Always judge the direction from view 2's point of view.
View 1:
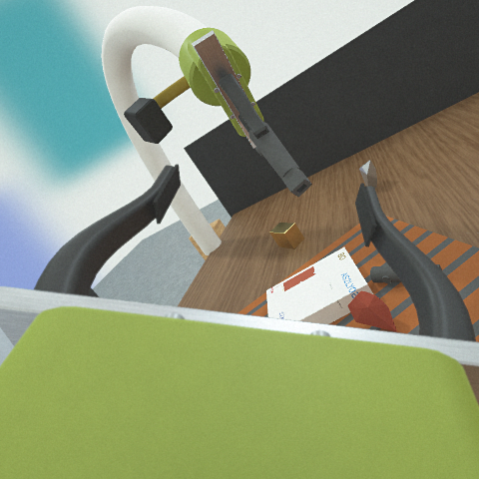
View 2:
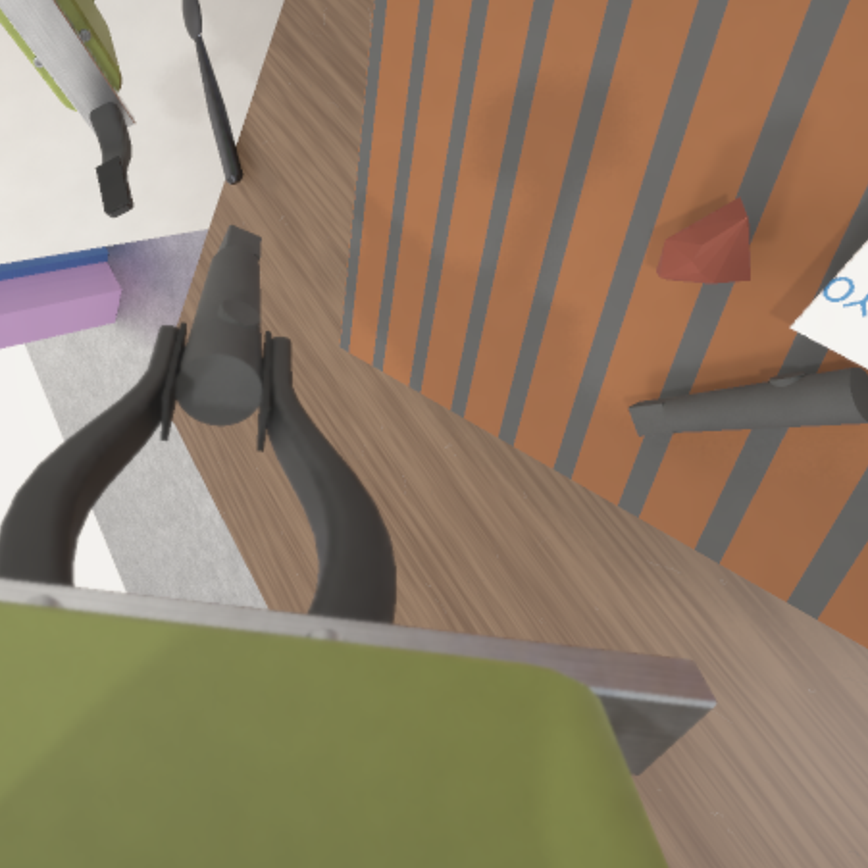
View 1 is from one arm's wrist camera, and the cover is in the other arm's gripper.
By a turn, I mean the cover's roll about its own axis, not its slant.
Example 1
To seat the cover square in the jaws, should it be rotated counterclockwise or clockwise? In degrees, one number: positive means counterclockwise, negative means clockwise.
+18
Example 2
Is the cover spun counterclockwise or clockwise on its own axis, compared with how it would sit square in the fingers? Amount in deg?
Clockwise, 18°
